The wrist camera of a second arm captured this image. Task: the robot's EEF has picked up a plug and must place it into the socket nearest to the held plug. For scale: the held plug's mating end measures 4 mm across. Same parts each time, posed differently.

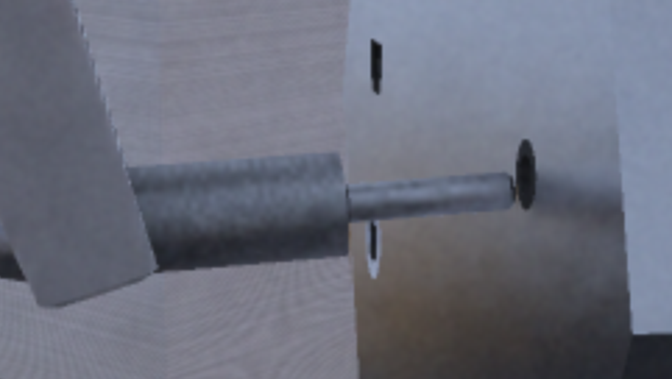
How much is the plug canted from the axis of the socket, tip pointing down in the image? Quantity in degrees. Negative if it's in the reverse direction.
-4

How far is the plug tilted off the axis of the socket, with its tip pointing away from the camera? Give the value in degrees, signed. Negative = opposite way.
-4

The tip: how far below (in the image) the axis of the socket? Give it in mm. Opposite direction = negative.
1.6

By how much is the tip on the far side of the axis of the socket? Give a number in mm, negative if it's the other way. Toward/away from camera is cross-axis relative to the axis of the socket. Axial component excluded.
2.4
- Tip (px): (513, 190)

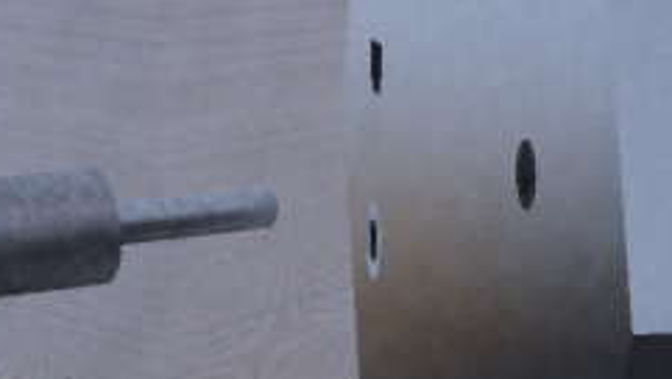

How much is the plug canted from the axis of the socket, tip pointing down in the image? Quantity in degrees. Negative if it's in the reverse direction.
-4

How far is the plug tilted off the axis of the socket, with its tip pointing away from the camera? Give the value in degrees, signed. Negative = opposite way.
19

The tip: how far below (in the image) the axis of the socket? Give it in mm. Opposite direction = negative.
2.9

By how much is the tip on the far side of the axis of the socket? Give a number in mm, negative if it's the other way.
-0.9
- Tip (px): (272, 207)

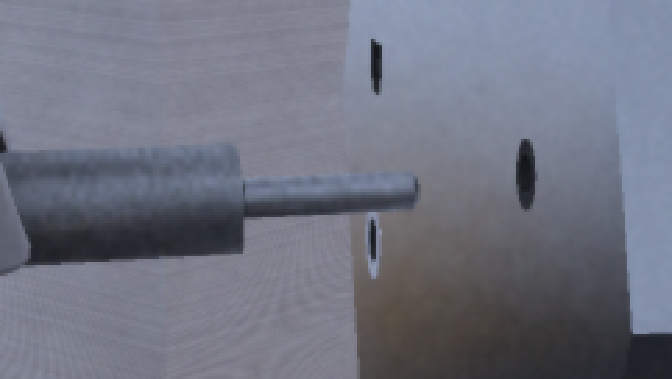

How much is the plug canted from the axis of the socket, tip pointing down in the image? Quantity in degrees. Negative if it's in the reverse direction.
-2

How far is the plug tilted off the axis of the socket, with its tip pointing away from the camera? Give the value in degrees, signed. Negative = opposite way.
0

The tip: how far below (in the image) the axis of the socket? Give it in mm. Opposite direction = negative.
1.4

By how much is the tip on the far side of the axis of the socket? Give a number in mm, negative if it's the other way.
-1.3
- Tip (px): (416, 190)

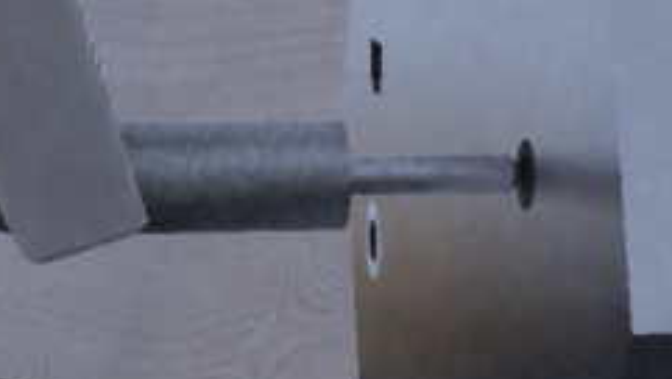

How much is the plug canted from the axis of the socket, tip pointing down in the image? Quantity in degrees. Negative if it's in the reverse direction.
0

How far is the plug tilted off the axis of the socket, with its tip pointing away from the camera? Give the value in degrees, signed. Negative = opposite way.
0

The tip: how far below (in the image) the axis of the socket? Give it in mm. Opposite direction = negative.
-0.1

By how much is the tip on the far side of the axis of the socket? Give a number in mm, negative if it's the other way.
0.1
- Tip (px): (514, 174)
